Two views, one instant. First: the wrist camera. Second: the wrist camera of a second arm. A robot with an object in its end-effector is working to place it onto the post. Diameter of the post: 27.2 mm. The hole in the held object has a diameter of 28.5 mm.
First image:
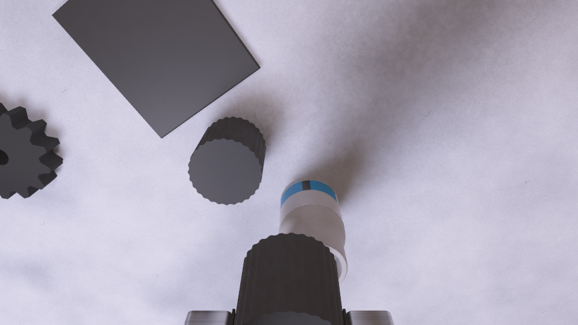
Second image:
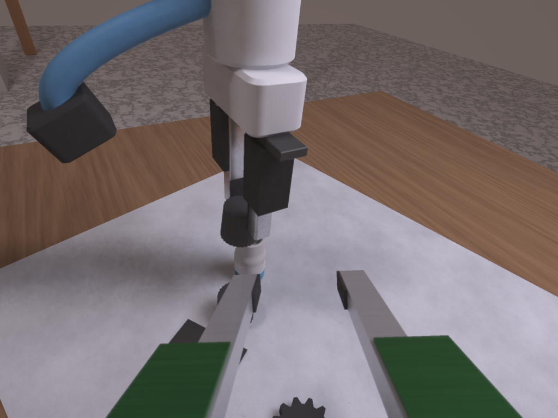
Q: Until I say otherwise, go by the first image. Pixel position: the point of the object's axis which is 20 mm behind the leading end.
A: [289, 317]

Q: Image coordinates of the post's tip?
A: [315, 270]

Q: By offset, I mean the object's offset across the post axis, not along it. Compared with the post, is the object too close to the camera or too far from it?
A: Too close

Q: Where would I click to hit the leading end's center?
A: [289, 267]

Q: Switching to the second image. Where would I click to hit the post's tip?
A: [251, 236]

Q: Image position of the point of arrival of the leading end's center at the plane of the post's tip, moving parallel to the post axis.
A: [238, 249]

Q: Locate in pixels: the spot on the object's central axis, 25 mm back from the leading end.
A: [242, 211]

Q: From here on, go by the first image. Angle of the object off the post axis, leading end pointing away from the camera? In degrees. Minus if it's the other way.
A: -6

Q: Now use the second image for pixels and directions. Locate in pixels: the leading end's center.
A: [239, 234]

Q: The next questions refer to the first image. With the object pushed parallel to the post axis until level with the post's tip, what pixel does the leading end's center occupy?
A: [289, 235]

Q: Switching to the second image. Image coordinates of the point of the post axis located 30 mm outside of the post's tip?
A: [252, 212]
